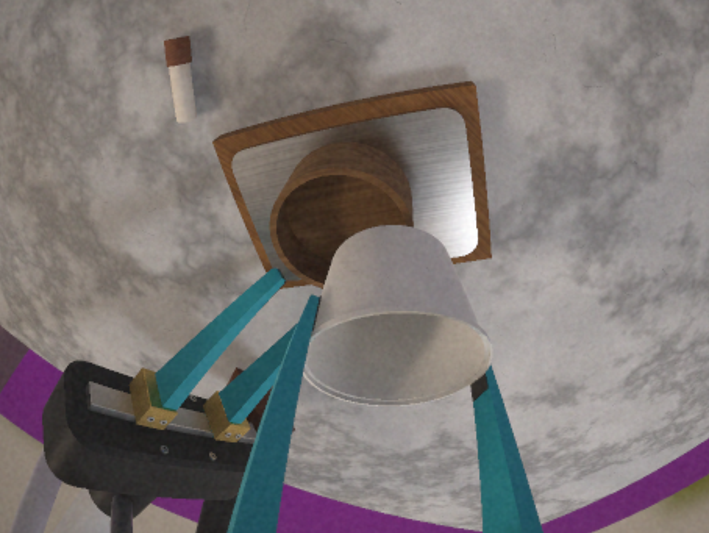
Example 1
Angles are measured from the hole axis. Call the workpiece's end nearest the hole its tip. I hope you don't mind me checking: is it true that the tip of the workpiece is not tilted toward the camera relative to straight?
No
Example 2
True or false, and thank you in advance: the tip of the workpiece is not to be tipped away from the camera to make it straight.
False
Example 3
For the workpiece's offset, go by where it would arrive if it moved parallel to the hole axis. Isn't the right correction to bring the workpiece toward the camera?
Yes
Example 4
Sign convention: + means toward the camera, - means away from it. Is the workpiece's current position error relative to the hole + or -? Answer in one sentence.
The error is -.
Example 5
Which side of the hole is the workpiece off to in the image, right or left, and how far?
Right, 23.3 mm
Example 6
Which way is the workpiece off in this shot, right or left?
It's off to the right.
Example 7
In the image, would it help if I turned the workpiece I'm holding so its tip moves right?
Yes
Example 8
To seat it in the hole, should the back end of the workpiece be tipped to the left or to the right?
left
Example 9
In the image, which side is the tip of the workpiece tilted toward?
Left
